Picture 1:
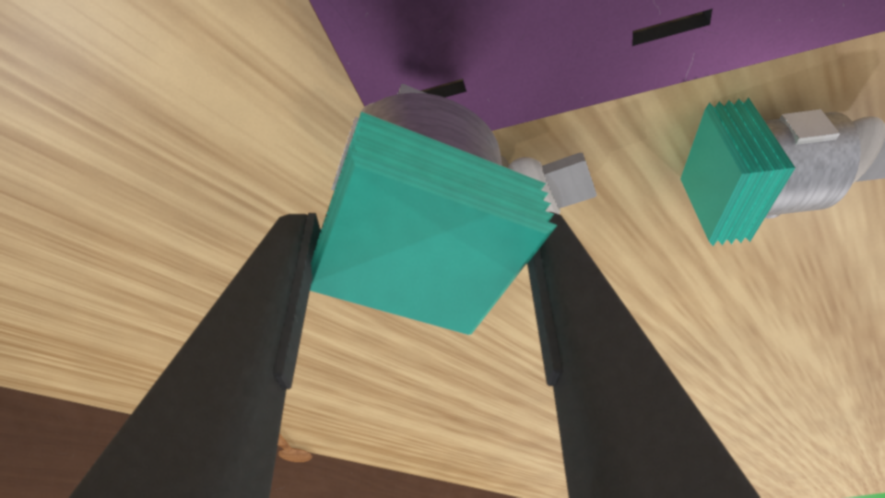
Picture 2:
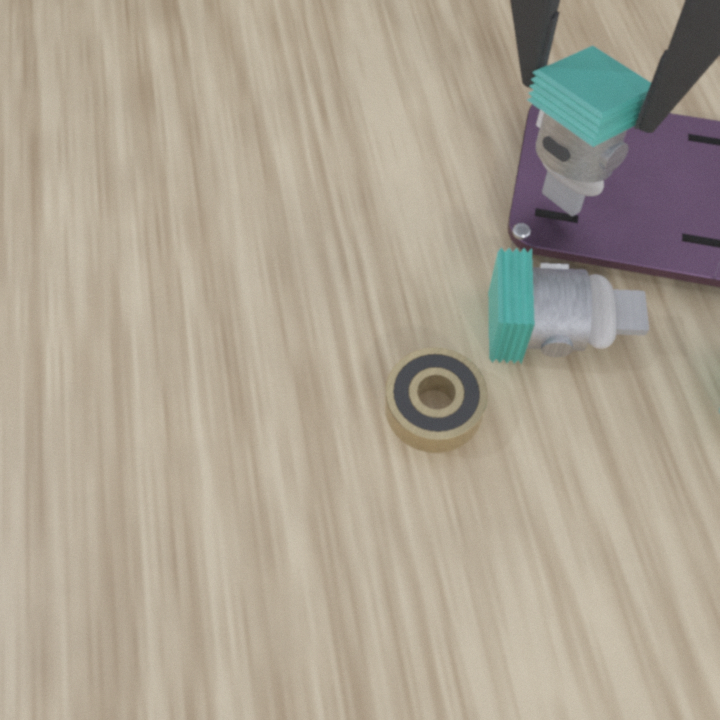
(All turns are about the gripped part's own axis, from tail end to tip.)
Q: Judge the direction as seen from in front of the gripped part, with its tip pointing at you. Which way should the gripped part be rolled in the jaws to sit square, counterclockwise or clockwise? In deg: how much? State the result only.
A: clockwise, 23.1°

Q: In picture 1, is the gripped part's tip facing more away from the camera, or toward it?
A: away

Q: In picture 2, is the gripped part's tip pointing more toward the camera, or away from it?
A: away
